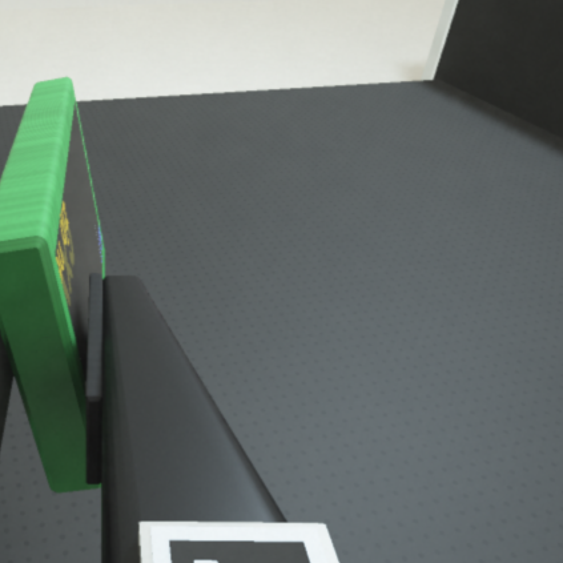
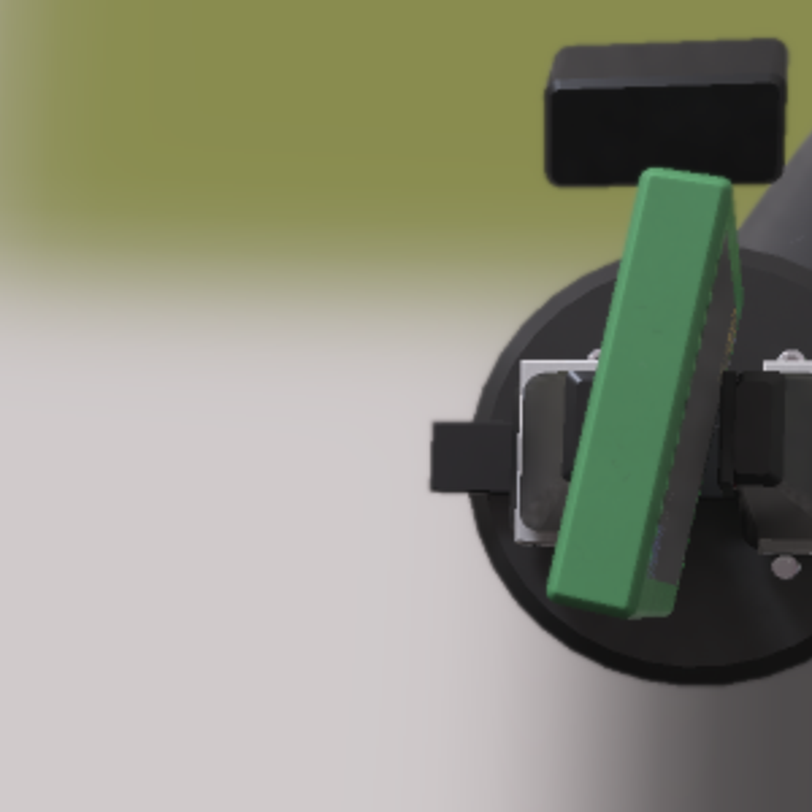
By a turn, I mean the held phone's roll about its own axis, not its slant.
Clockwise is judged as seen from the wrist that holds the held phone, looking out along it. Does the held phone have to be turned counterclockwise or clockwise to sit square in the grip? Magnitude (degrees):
Clockwise, 10°
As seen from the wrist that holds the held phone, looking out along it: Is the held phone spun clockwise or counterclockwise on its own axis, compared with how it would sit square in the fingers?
Counterclockwise
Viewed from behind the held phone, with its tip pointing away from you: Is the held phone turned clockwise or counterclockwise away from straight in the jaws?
Counterclockwise
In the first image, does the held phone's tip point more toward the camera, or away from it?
Away
